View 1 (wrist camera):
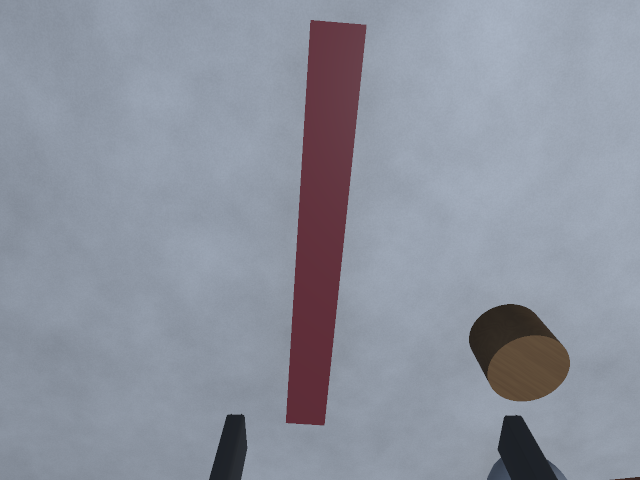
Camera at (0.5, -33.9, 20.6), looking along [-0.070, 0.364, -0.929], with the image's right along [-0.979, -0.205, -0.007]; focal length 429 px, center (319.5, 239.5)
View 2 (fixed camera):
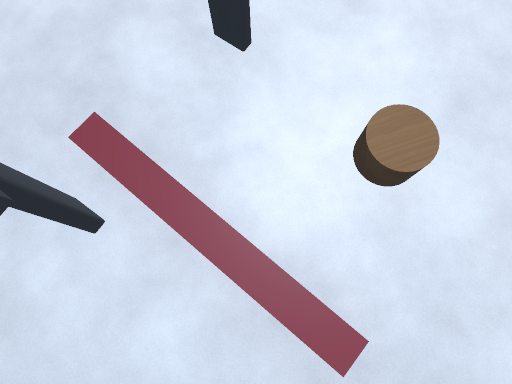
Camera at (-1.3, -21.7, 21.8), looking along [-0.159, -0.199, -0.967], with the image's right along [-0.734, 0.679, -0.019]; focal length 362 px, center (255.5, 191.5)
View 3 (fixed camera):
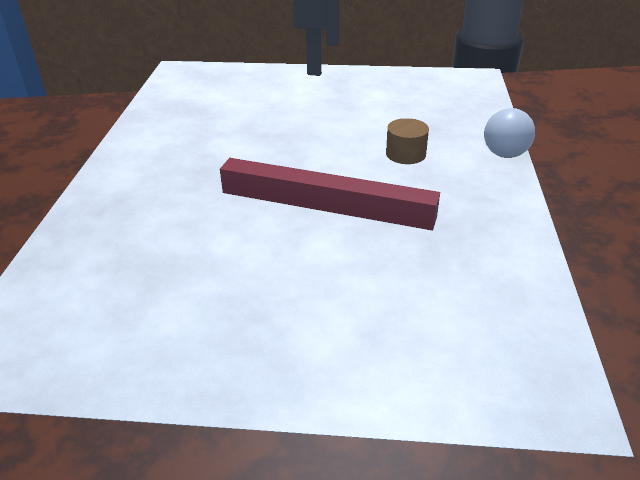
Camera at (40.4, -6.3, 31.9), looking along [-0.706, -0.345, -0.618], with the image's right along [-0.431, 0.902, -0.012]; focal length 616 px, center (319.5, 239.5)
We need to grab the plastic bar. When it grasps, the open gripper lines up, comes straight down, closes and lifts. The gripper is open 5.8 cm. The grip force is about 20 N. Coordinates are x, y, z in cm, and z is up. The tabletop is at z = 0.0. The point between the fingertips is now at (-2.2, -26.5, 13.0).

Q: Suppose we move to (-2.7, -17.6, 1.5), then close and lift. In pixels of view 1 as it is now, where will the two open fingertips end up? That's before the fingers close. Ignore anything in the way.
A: (266, 389) and (371, 389)

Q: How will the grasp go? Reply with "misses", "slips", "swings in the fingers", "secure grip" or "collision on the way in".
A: secure grip

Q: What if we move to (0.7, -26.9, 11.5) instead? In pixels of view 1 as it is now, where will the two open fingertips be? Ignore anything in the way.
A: (147, 352) and (374, 352)
